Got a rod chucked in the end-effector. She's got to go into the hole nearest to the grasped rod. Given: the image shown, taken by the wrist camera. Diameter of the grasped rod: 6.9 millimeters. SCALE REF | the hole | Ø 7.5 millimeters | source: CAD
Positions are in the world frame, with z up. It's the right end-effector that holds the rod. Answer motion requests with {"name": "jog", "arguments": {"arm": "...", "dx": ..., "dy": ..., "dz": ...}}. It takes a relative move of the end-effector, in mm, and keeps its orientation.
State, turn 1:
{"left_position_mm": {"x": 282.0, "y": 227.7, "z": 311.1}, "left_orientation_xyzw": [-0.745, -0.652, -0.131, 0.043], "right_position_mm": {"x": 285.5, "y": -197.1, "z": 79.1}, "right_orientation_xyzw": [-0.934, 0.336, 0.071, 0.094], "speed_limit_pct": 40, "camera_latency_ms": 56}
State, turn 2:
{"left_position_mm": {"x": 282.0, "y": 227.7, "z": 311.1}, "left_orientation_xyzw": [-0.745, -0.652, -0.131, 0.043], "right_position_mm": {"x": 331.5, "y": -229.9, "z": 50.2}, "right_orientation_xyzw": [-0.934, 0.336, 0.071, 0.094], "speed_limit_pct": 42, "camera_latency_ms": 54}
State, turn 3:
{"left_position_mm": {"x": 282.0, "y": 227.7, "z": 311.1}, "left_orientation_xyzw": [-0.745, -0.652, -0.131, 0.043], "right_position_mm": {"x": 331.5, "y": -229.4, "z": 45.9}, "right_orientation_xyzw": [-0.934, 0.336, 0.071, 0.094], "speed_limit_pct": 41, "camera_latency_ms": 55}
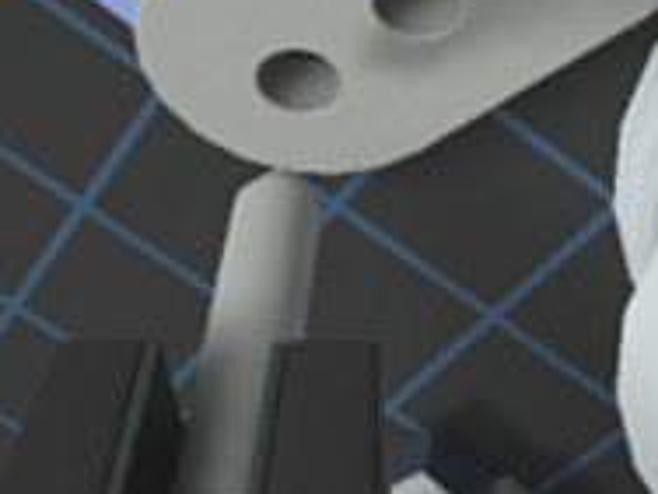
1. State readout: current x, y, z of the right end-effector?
{"x": 331.5, "y": -229.4, "z": 45.9}
